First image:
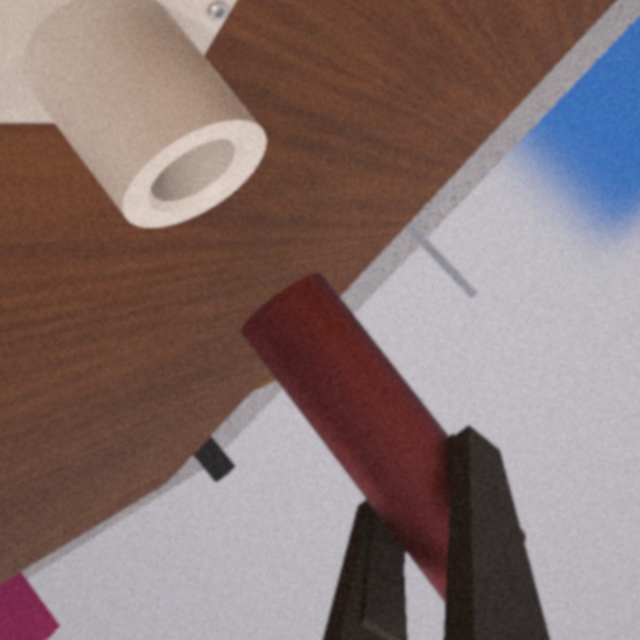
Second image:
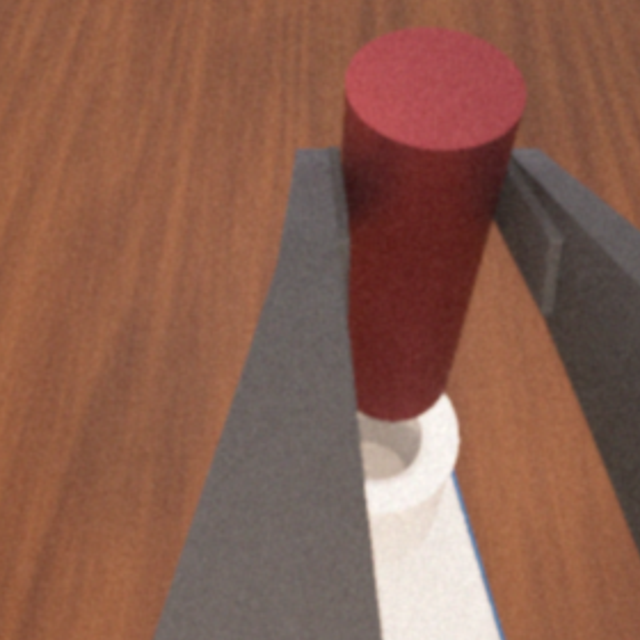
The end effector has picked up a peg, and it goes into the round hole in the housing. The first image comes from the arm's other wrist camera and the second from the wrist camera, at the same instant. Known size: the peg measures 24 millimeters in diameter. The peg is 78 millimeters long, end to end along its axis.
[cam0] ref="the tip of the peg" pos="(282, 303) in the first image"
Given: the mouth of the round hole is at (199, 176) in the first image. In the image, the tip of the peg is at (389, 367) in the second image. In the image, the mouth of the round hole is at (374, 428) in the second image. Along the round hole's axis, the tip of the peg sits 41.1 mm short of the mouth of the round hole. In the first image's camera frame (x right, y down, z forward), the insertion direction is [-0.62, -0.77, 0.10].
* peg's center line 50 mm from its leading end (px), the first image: (410, 469)
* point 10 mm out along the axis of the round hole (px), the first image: (222, 205)
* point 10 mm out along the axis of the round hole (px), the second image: (377, 410)
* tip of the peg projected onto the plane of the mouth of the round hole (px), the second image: (376, 449)
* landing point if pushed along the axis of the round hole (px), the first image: (184, 176)
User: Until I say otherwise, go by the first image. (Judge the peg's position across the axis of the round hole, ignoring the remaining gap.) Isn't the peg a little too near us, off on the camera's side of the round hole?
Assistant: Yes
